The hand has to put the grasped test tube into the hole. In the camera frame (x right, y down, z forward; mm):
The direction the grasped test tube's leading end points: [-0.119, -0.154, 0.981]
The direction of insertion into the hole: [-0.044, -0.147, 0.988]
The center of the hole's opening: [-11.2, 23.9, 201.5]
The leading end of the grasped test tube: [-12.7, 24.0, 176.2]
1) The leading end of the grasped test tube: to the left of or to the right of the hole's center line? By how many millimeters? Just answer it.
Left, 3 mm

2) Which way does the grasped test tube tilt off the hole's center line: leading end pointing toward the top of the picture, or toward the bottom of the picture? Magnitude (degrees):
0 degrees

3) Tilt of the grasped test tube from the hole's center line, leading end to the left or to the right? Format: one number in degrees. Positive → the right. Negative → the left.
-4

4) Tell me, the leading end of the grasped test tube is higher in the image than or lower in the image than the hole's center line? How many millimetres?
Higher, 4 mm
